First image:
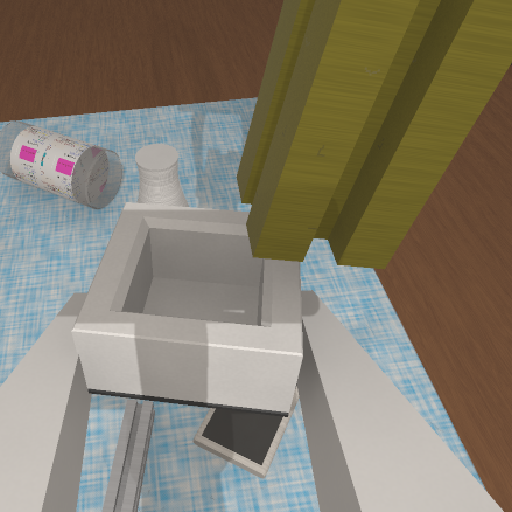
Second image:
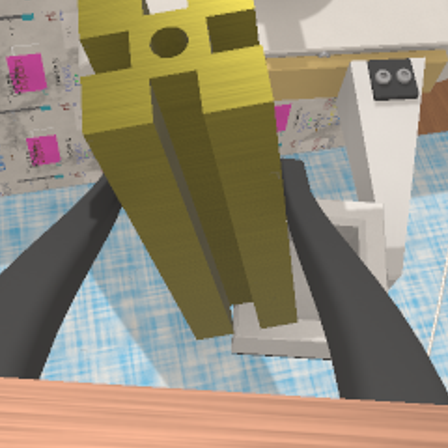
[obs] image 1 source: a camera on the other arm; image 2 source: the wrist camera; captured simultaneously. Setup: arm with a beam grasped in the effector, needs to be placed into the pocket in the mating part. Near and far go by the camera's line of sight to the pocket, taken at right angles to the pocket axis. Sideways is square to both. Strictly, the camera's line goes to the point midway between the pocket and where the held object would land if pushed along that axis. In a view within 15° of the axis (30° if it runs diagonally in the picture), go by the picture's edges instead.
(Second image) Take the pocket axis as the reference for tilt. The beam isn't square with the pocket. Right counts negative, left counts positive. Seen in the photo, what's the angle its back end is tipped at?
9°
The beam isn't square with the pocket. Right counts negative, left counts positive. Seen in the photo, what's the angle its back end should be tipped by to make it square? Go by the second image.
-9°
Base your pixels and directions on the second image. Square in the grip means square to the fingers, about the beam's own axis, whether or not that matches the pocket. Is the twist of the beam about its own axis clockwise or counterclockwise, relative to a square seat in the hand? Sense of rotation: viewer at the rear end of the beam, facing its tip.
Counterclockwise
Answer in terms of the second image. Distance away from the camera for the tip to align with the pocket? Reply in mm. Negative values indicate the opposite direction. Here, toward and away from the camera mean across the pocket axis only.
17
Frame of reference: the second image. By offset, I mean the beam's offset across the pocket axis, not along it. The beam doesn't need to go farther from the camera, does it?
Yes, it does.
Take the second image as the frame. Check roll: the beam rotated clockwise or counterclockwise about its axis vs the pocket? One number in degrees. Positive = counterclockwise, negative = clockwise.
11
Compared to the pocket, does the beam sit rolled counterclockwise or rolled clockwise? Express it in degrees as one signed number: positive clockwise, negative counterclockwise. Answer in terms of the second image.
-11
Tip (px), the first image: (305, 219)
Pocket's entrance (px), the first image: (199, 265)
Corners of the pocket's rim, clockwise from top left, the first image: (149, 221), (266, 231), (262, 319), (120, 304)
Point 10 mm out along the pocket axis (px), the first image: (199, 231)
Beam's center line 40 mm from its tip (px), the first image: (377, 44)
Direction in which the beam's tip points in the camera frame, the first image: [-0.16, 0.70, 0.70]
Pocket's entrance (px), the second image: (313, 266)
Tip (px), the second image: (240, 282)
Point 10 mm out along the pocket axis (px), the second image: (318, 255)
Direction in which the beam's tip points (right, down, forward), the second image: [0.09, 0.52, 0.85]
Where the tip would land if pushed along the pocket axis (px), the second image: (238, 290)
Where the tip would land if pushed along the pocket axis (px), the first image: (299, 247)
